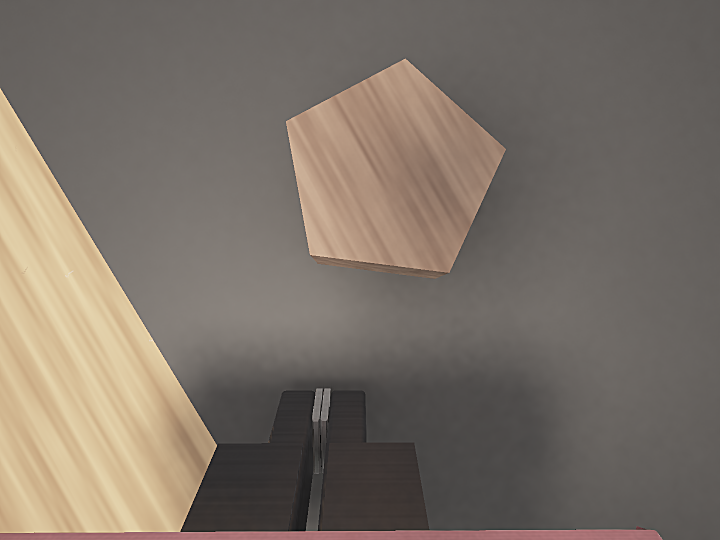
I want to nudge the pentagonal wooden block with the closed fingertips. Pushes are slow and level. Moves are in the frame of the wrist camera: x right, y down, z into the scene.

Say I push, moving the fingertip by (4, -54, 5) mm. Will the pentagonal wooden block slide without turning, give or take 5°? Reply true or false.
false

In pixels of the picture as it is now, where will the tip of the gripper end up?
(339, 228)

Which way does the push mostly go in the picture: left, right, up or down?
up
